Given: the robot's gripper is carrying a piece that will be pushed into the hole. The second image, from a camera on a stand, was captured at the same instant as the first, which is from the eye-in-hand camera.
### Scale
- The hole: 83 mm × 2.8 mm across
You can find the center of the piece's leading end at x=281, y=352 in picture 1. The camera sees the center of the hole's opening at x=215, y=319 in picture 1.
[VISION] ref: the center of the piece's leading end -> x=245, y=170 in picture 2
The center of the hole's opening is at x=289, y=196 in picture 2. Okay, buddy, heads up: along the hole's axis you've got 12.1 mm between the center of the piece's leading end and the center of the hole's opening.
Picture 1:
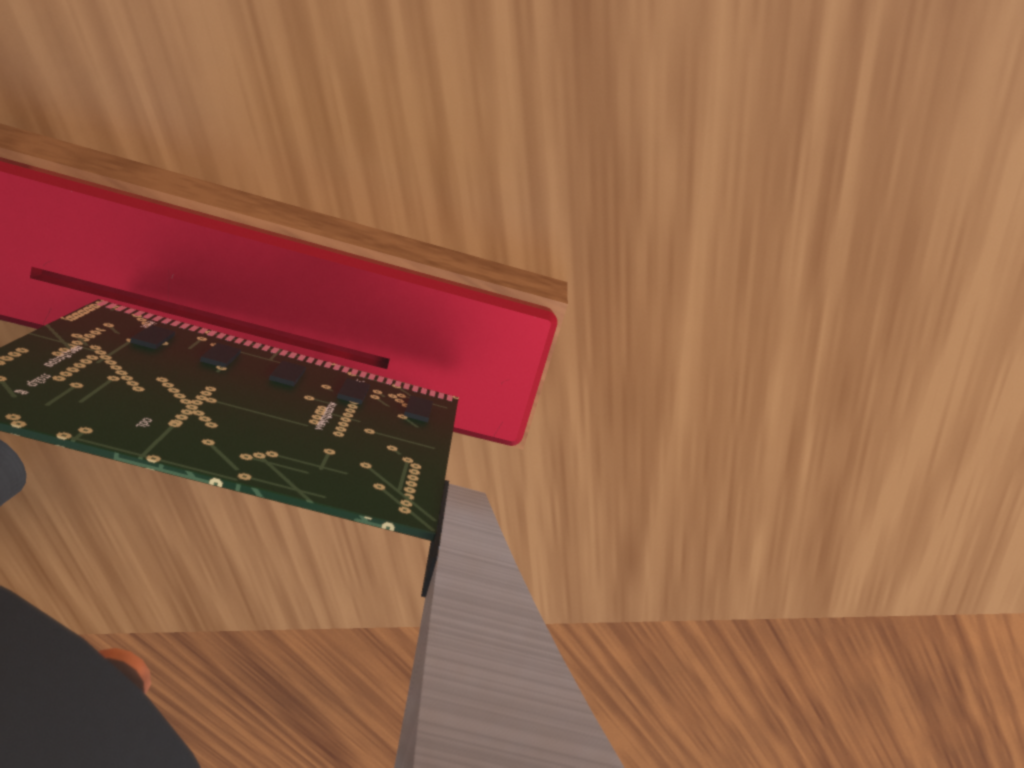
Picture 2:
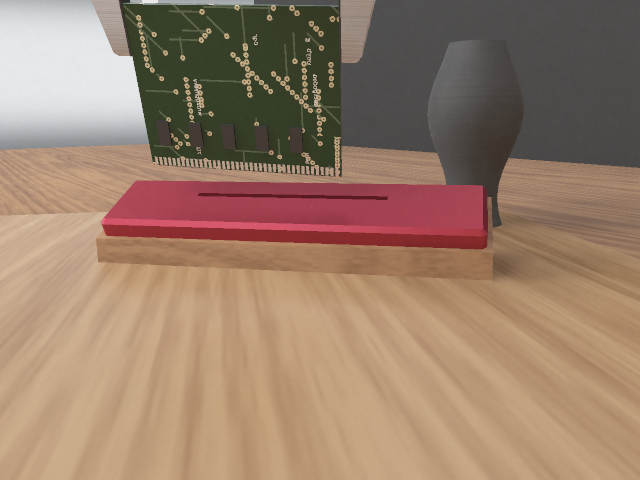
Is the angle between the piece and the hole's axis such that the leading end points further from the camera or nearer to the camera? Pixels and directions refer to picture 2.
Nearer

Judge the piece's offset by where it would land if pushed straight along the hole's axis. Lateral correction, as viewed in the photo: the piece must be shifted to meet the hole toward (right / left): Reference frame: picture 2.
Right

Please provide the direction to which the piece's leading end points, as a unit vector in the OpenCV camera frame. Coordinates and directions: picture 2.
[0.03, 0.84, 0.54]

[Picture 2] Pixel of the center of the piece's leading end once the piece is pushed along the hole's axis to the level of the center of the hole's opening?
x=249, y=195

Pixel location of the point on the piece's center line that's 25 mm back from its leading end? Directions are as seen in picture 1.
x=250, y=387

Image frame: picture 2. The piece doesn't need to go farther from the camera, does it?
No, it doesn't.

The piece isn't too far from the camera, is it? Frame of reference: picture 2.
Yes, it is.

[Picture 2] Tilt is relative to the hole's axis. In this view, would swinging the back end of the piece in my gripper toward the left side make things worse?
No

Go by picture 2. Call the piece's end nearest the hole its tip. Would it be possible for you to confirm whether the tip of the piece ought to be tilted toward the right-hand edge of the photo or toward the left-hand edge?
It ought to be tilted toward the right-hand edge.

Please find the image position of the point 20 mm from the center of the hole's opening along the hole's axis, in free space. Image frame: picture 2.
x=283, y=153

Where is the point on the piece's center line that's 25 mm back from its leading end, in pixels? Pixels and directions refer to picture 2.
x=239, y=112

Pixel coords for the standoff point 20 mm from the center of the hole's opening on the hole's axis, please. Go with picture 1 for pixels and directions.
x=191, y=338

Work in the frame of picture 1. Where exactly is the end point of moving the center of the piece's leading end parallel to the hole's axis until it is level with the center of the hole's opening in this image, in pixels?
x=290, y=340

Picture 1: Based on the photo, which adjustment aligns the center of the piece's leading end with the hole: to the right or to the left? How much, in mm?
17 mm left
